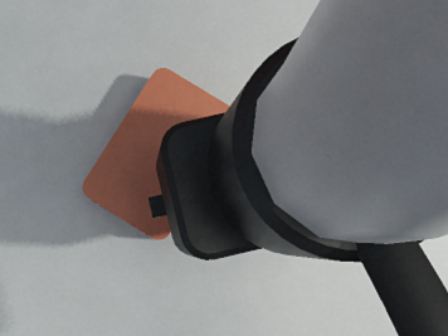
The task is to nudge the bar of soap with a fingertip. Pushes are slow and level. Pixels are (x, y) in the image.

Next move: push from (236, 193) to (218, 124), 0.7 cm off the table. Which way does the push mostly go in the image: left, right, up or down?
up

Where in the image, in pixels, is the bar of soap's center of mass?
(160, 155)

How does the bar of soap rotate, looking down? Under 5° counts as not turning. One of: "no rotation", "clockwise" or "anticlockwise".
anticlockwise
